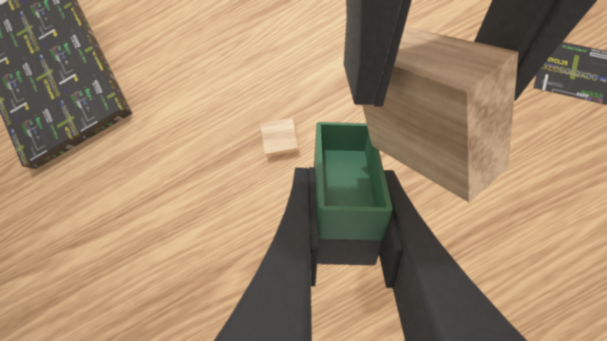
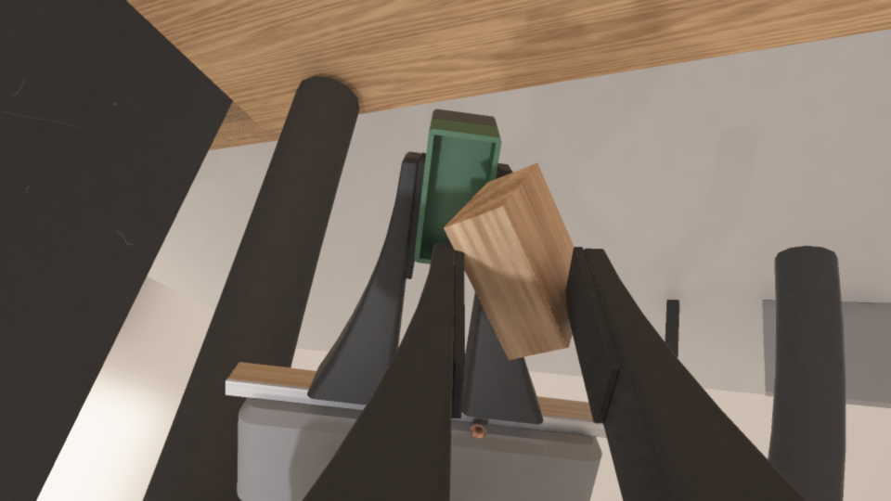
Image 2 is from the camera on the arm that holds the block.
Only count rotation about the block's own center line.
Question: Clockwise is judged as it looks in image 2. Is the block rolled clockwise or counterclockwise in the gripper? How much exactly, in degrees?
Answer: Counterclockwise, 29 degrees

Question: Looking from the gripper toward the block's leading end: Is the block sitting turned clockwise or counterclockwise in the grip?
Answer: Counterclockwise
